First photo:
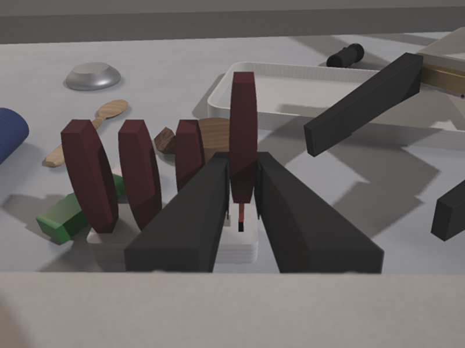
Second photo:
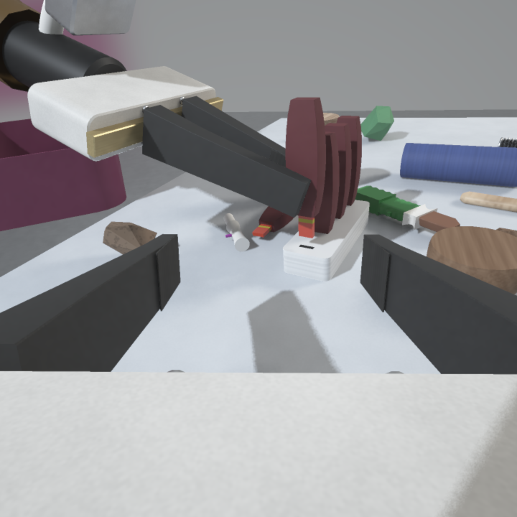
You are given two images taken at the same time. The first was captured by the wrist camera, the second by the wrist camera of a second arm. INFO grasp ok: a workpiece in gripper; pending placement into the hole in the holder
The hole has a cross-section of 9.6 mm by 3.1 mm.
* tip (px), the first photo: (241, 216)
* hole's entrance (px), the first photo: (240, 225)
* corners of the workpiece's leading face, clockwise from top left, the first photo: (238, 210), (243, 210), (243, 221), (238, 221)
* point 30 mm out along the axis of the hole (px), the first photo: (241, 184)
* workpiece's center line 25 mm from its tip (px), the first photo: (241, 180)
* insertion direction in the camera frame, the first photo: [0.00, 0.80, 0.60]
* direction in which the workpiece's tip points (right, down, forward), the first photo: [0.00, 0.80, 0.60]
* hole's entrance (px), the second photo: (306, 246)
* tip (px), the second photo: (306, 236)
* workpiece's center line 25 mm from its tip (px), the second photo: (306, 197)
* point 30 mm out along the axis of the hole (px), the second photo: (306, 201)
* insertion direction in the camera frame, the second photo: [0.07, 0.86, 0.51]
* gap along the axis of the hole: 7.5 mm
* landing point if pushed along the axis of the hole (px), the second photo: (306, 246)
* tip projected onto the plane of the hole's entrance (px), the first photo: (240, 225)

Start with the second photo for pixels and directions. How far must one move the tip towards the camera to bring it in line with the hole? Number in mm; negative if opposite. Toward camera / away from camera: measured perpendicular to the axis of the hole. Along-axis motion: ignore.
0.0

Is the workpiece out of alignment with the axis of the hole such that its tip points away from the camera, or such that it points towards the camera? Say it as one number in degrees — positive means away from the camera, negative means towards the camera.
0
